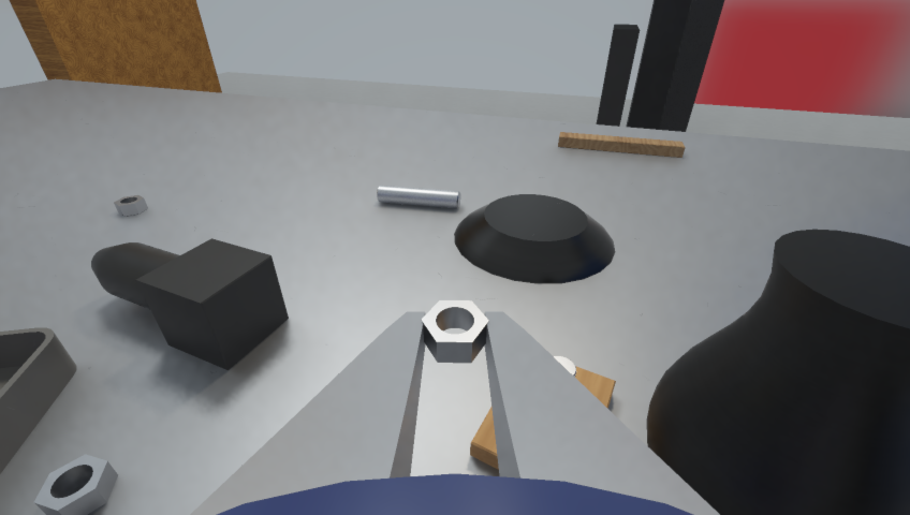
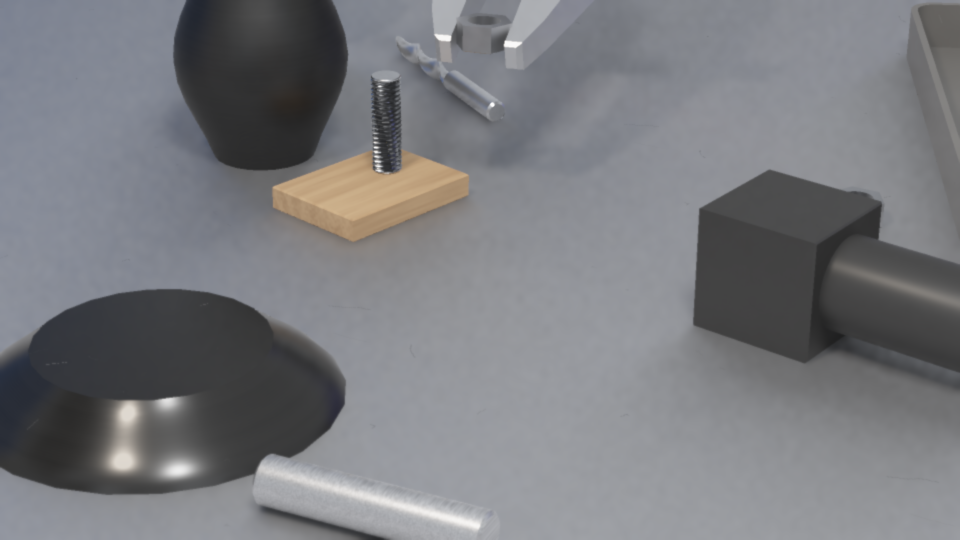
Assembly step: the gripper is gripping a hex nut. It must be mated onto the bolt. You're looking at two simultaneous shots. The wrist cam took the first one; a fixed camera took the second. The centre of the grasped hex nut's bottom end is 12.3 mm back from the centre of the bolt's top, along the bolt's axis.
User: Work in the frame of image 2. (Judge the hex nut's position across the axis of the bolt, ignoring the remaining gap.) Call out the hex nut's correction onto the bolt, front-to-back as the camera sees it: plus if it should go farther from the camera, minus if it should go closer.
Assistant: +7.4 mm

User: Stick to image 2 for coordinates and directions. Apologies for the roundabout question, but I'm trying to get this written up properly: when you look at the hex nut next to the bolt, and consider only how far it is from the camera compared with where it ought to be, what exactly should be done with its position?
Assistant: Move it farther from the camera

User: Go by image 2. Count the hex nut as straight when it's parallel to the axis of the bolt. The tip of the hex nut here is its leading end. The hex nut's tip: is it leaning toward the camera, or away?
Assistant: toward

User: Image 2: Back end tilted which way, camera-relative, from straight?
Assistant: Away from the camera.

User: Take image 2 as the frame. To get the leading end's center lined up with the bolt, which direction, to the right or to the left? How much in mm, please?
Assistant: left, 31.4 mm

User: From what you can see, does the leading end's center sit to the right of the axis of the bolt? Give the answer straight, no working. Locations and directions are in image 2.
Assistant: yes
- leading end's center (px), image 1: (455, 341)
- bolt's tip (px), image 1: (560, 367)
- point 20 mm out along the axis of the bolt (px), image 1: (570, 316)
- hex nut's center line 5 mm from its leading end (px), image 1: (455, 329)
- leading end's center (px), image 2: (483, 46)
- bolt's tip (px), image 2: (385, 75)
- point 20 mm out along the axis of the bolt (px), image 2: (384, 15)
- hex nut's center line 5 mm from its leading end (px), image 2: (484, 31)
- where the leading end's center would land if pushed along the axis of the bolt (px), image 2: (483, 82)
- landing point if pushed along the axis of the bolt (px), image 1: (455, 371)

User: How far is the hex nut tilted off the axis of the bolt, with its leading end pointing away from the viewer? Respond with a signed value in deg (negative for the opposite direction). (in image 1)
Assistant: 3

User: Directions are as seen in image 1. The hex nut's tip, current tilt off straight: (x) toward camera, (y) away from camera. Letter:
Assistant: y
